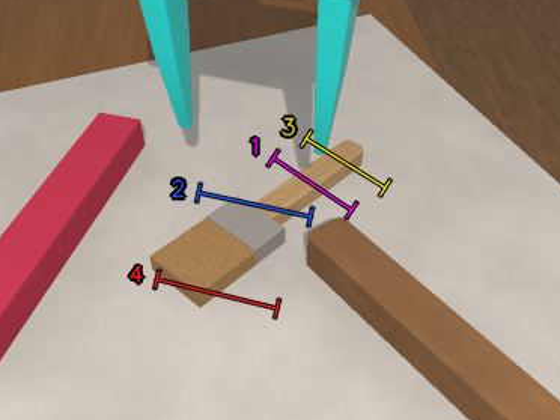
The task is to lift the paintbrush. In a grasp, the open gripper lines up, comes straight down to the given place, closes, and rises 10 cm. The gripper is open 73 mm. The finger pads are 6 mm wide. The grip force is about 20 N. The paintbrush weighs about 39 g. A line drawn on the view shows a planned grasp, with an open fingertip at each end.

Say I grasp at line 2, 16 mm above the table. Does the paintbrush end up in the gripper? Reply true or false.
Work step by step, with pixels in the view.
Open fingertips: [198, 192] and [310, 216]
Way in: clear.
Between the pads: nothing. They close 3 mm short of it.
Answer: false
